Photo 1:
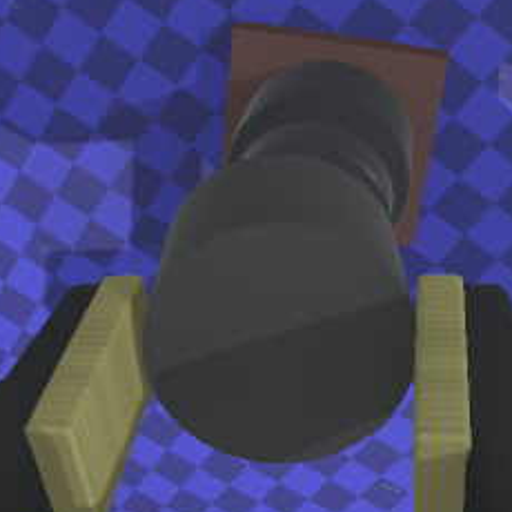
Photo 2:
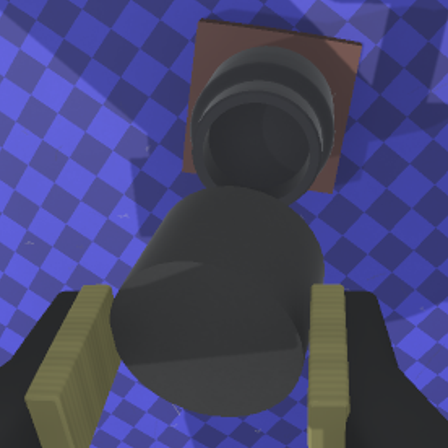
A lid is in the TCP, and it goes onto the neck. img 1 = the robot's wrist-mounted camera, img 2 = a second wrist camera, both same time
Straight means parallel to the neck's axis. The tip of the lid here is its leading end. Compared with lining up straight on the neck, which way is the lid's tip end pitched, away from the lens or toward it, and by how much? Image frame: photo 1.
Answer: Away from the lens, 7°

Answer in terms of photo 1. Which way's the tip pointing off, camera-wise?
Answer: Away from the camera.

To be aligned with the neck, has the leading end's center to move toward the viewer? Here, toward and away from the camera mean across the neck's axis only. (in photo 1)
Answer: no

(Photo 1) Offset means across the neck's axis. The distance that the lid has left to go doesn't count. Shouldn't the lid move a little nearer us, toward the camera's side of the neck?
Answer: No
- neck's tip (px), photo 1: [306, 219]
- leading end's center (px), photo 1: [281, 263]
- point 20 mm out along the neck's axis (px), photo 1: [291, 278]
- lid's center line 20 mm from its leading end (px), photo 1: [280, 333]
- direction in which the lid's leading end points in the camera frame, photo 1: [-0.14, -0.48, 0.86]
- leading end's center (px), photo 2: [239, 262]
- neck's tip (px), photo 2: [256, 154]
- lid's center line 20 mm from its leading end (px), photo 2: [210, 329]
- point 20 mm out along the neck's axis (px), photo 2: [247, 188]
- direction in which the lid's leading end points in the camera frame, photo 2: [0.15, -0.62, 0.77]
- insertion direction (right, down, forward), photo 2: [0.00, -0.56, 0.83]
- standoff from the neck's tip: 32.4 mm
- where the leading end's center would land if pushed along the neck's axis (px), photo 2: [254, 194]
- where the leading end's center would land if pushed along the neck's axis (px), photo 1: [307, 168]

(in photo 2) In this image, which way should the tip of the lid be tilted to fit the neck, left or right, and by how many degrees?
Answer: Left, 7 degrees

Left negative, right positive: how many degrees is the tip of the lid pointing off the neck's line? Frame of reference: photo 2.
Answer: 7°

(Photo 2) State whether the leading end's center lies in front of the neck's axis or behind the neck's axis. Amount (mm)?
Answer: behind, 9.8 mm

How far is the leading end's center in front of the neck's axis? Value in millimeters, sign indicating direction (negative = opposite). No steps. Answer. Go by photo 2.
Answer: -9.8
